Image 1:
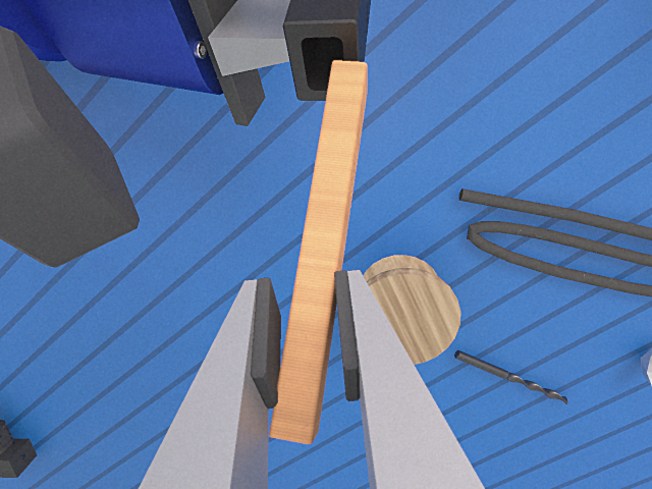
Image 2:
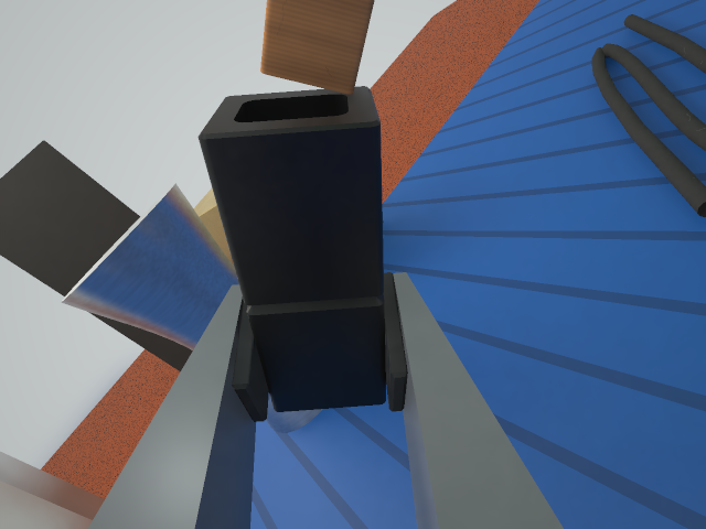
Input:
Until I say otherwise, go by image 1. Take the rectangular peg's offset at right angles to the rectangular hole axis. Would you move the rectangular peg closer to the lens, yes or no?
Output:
Yes

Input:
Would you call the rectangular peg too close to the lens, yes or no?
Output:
No

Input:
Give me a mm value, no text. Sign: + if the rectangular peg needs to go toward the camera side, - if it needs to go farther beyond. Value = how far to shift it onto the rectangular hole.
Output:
0.6

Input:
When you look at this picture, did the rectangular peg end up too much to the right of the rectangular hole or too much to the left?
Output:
right

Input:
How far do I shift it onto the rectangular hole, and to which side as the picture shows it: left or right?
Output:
6.0 mm to the left

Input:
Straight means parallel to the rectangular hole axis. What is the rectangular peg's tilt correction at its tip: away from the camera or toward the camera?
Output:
The tip needs 17° away from the camera.

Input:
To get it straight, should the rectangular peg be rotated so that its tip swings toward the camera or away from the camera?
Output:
Away from the camera

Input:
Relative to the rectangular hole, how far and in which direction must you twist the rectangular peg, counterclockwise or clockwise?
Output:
Twist it 3° counterclockwise.

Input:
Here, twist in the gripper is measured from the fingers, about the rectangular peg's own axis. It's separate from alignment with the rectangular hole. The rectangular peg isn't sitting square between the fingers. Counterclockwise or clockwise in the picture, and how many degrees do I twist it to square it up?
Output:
Clockwise, 4°

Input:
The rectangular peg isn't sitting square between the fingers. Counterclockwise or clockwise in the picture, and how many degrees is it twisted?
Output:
Counterclockwise, 4°
